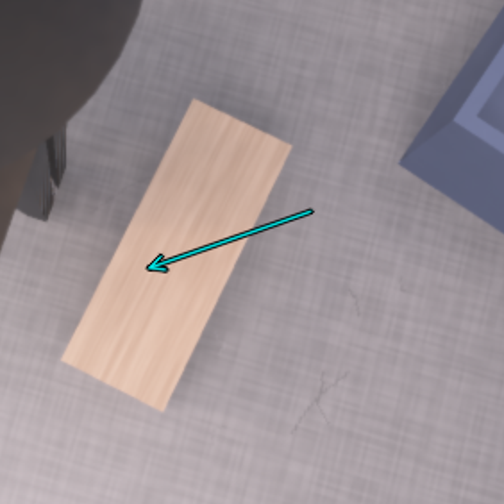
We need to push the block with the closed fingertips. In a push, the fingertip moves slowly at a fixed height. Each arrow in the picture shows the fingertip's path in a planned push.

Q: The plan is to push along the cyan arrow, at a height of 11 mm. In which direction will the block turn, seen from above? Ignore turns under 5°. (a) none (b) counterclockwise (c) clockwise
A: b
